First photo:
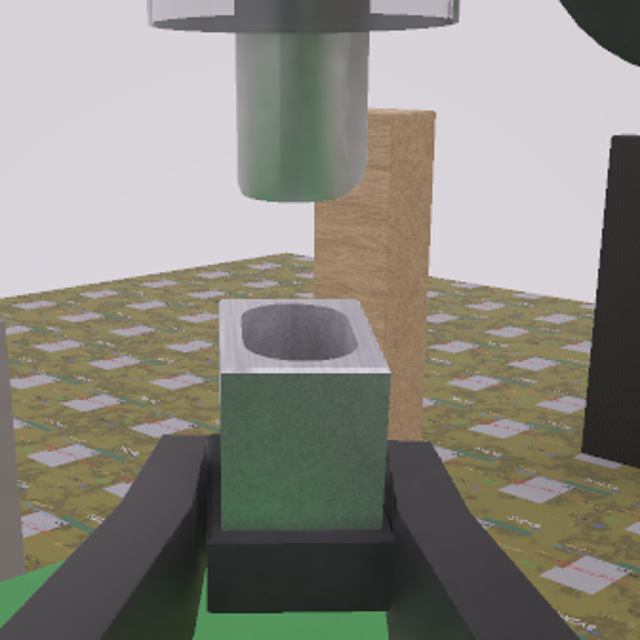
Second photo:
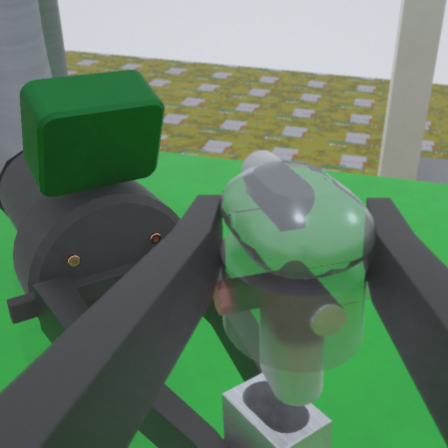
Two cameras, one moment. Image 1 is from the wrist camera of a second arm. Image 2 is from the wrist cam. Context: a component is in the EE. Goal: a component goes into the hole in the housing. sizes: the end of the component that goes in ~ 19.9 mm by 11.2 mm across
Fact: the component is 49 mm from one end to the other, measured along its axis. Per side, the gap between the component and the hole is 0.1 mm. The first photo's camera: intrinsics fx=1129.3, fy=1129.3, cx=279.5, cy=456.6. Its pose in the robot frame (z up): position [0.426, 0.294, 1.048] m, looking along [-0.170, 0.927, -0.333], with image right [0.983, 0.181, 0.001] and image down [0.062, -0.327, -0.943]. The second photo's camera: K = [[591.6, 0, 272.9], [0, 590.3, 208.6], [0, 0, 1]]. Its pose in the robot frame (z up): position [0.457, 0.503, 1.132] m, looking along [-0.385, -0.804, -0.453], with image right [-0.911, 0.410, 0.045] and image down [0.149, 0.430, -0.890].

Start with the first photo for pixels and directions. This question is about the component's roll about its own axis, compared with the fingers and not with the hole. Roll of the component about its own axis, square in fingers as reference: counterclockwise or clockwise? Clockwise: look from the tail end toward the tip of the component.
Counterclockwise

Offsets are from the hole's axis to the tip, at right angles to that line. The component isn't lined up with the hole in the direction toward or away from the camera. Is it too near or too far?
Too far

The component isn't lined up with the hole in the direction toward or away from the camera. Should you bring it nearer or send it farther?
Nearer

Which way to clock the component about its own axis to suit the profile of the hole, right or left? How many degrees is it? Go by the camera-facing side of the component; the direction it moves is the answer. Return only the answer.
18 degrees right

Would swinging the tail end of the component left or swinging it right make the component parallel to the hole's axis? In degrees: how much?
1 degree right
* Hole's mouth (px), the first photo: [297, 330]
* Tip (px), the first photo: [304, 184]
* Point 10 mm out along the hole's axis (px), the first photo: [299, 232]
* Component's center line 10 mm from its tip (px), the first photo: [304, 83]
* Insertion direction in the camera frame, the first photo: [-0.02, 0.92, 0.40]
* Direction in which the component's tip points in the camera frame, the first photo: [0.00, 0.91, 0.41]
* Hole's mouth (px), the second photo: [275, 405]
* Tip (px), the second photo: [290, 378]
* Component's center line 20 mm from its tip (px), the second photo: [291, 304]
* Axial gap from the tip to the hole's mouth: 13.5 mm
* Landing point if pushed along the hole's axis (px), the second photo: [289, 422]
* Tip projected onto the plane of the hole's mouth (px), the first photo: [300, 311]

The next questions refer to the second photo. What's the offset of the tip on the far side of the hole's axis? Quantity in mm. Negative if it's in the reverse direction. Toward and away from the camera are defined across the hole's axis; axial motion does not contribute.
-5.8
